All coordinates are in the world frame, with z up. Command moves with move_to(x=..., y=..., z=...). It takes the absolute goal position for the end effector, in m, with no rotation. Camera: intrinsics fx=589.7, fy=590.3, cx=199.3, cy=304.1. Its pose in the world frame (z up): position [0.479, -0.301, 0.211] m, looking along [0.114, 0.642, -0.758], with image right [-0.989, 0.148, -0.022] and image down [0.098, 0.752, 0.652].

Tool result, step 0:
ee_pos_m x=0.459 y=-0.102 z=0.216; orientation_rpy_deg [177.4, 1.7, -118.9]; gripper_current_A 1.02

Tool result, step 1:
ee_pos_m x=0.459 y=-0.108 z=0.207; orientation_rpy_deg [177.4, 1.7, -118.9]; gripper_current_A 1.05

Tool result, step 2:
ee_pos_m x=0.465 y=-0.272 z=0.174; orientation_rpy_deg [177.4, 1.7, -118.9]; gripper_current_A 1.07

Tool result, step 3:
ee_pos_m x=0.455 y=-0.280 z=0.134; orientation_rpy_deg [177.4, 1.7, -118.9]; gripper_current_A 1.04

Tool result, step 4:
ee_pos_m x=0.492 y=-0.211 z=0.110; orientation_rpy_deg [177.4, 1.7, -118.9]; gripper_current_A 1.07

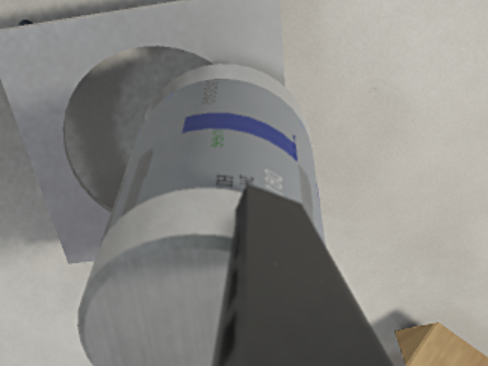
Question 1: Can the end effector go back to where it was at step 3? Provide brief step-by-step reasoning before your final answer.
Now at x=0.492 y=-0.211 z=0.110
Move by x=-0.037 y=-0.069 z=0.024
x: 0.492 - 0.037 = 0.455
y: -0.211 - 0.069 = -0.280
z: 0.110 + 0.024 = 0.134
Answer: move_to(x=0.455, y=-0.280, z=0.134)
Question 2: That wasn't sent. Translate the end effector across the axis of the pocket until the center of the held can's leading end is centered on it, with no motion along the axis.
move_to(x=0.514, y=-0.214, z=0.110)
